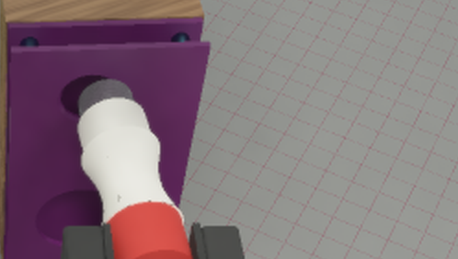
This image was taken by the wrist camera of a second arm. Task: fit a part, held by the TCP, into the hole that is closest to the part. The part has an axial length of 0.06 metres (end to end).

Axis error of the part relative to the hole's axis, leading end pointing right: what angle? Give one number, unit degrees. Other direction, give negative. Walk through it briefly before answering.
Leading end at [104, 99]
50 mm back along its center line: [146, 243]
If it were straight, that would be at [133, 244]
The difference has a component of 12.4 px right
At about 4.3 px/mm, that's 12.4 / 4.3 = 2.9 mm
Its tail end leans asin(2.9 / 50) = 3° that way, so its leading end points left
=> -3
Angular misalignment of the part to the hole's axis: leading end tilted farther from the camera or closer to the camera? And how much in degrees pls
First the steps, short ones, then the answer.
If it were straight, the part would be seen about 43° from end-on
It's seen about 44° from end-on
Its tail end leans 44 - 43 = 1° farther from the camera, so its leading end points closer to the camera
=> 1° closer
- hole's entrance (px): [89, 99]
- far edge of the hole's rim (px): [93, 119]
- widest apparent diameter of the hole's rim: 57 px
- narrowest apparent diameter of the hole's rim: 42 px
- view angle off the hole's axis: 43°
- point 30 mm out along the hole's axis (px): [105, 182]
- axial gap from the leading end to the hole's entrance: 0.6 mm
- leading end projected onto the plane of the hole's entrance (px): [104, 98]
